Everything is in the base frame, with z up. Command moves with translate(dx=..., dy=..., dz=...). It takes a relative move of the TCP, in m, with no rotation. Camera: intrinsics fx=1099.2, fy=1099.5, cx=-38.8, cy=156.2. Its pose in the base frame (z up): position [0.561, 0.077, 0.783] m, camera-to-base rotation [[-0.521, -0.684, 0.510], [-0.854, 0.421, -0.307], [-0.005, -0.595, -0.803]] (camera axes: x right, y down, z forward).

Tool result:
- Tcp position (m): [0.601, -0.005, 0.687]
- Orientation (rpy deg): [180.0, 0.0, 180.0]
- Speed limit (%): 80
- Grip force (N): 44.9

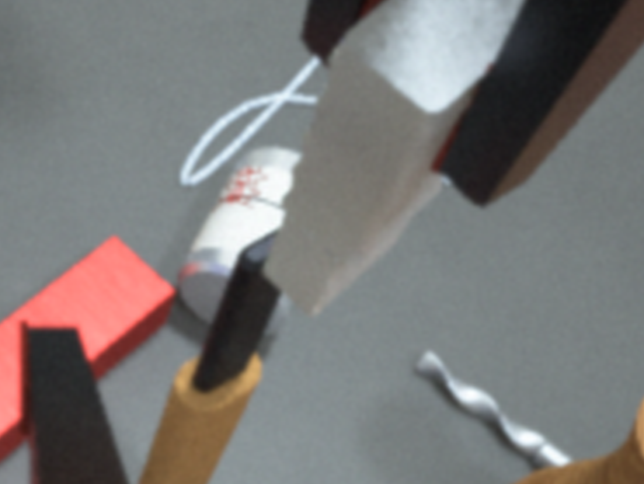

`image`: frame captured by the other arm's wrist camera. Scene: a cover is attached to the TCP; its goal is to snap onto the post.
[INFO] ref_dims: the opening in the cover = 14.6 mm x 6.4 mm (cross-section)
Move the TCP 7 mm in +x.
translate(dx=0.007, dy=0.000, dz=0.000)
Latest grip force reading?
44.9 N
